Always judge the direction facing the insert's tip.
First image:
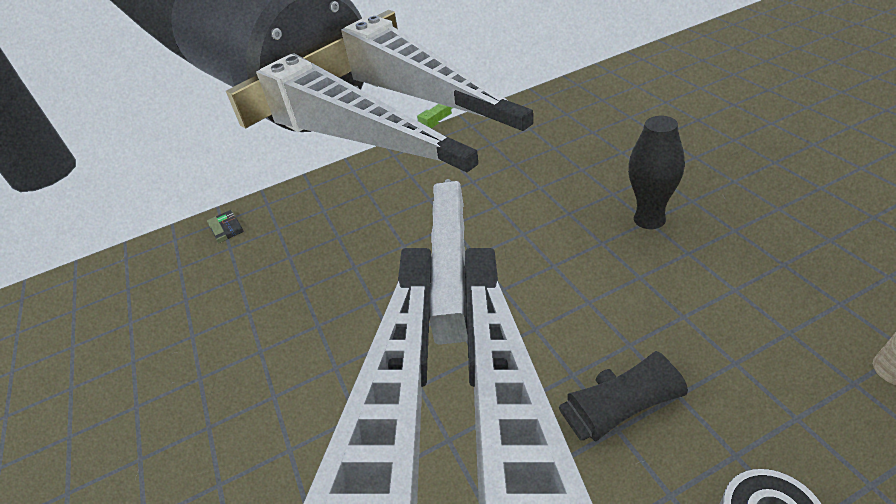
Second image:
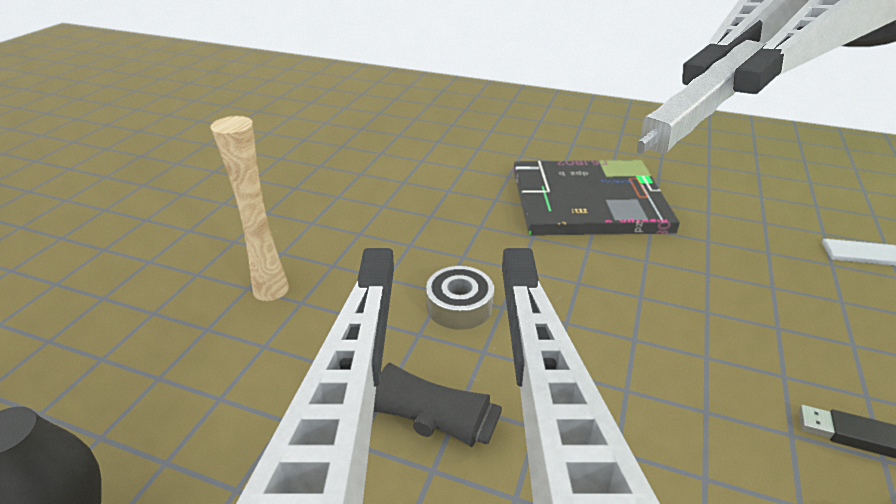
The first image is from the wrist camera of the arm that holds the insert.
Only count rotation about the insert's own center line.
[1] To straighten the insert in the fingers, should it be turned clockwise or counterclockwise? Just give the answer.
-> counterclockwise
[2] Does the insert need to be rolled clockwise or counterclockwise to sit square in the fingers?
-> counterclockwise
